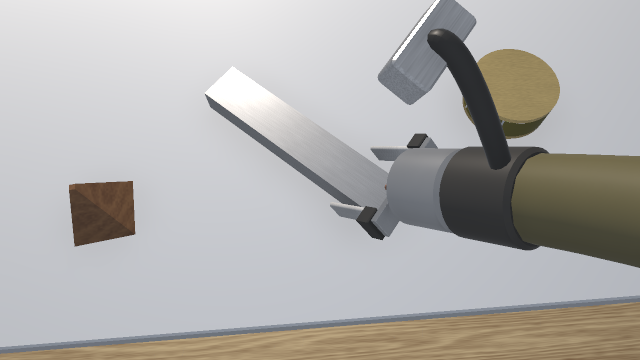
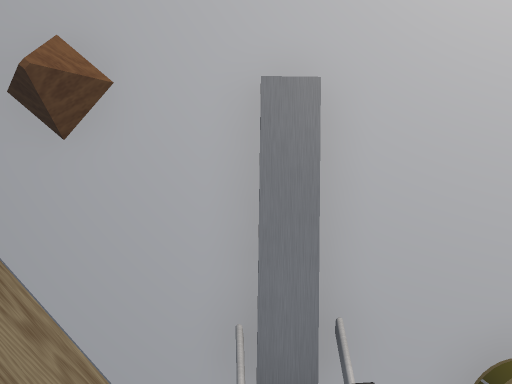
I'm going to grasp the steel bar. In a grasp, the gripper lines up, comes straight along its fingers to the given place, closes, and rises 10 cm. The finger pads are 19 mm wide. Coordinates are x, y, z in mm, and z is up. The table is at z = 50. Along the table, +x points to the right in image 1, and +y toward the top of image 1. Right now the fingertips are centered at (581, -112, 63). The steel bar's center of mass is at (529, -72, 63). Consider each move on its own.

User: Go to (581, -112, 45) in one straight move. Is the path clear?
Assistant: No.

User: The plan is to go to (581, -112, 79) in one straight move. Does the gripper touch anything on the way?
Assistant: No
